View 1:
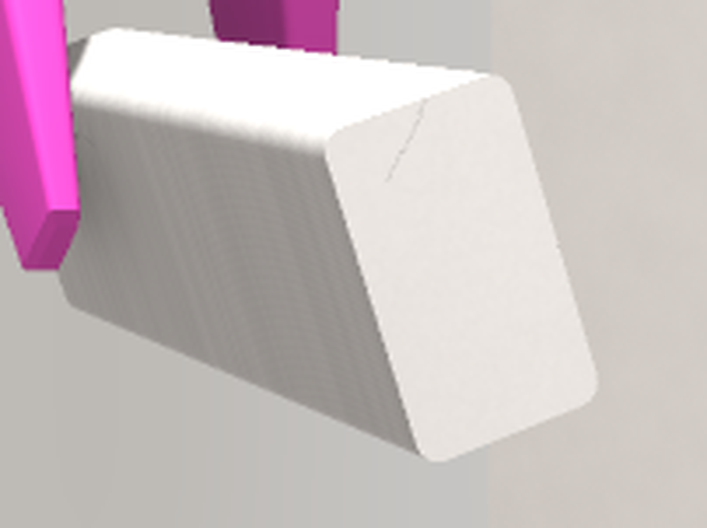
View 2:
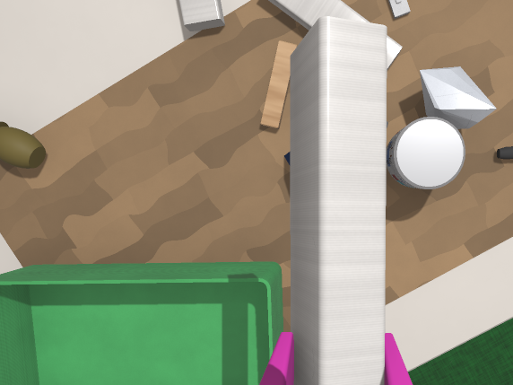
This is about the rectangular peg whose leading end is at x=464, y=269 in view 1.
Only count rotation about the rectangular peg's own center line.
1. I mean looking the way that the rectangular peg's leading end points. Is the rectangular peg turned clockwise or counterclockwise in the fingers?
clockwise

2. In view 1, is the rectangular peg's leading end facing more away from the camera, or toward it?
toward

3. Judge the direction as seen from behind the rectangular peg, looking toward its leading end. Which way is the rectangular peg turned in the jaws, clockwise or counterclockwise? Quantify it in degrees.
clockwise, 20°
